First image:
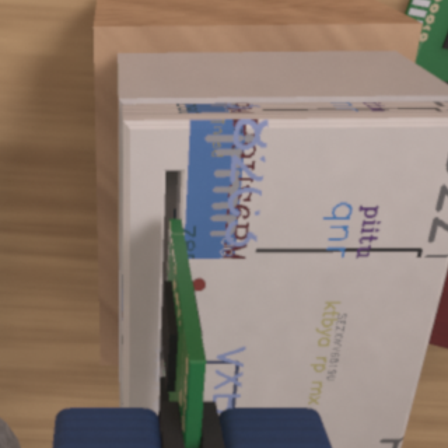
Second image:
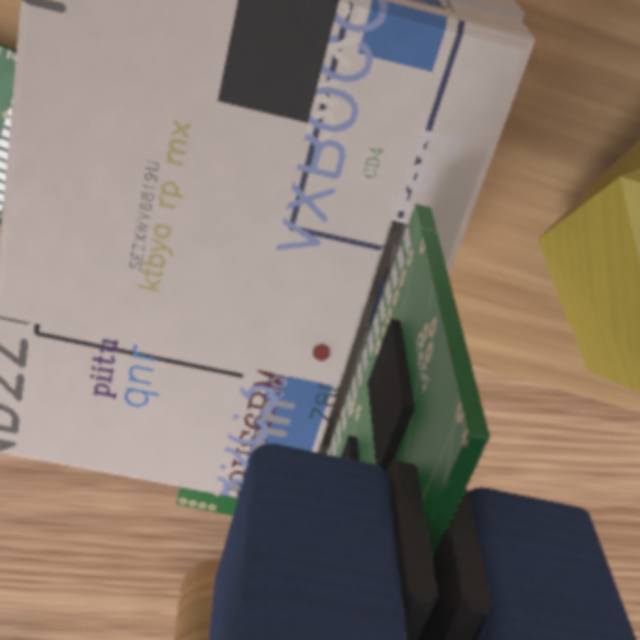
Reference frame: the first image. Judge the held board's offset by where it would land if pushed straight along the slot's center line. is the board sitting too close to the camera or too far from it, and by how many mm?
too far from the camera, 4.7 mm
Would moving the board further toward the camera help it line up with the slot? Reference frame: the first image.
Yes
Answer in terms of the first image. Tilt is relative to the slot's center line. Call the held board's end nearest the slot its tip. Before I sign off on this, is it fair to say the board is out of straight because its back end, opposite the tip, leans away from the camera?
No
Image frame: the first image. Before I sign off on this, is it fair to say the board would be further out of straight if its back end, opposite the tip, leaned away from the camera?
No
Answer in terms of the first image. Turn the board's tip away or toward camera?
toward
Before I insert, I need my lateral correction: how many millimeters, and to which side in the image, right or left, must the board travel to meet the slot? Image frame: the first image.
0.7 mm, right
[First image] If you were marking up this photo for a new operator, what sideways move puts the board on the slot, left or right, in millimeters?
Right, 0.7 mm
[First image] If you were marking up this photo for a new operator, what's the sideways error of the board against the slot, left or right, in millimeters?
Left, 0.7 mm
